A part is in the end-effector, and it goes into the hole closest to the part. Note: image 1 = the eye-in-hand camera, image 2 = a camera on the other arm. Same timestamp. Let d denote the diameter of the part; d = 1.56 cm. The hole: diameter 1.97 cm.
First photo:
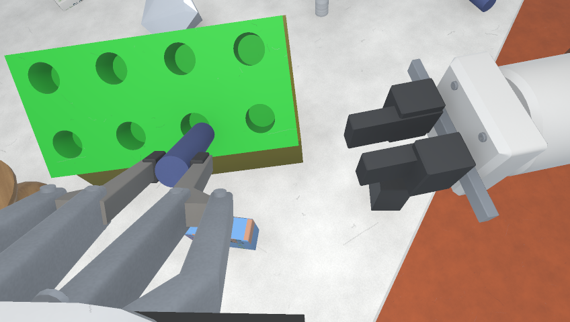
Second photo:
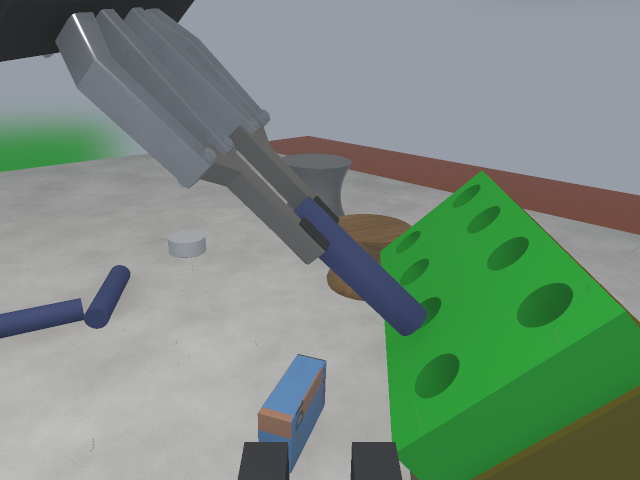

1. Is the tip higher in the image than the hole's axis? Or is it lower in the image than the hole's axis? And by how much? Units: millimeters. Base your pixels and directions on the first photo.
Lower, 4.0 mm
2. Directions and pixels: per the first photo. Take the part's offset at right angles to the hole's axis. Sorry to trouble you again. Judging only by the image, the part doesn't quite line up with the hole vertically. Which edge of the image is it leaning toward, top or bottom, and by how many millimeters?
Bottom, 4.0 mm
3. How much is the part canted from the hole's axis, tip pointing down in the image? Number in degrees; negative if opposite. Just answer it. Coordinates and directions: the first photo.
-1
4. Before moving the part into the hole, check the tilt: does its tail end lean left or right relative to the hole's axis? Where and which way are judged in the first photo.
Right
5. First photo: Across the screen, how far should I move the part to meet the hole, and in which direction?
5.2 mm to the left
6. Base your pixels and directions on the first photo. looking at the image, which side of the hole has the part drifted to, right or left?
right
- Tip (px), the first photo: (202, 133)
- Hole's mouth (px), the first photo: (195, 127)
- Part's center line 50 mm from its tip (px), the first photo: (183, 157)
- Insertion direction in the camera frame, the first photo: [-0.01, -0.31, 0.95]
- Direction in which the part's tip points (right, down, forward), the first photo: [-0.05, -0.33, 0.94]
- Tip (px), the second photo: (412, 321)
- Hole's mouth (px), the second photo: (423, 313)
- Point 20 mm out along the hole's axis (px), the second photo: (393, 282)
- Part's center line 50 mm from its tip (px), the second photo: (332, 245)
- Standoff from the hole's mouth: 2.1 mm
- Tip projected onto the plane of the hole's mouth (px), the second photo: (416, 324)
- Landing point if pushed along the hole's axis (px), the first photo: (203, 133)
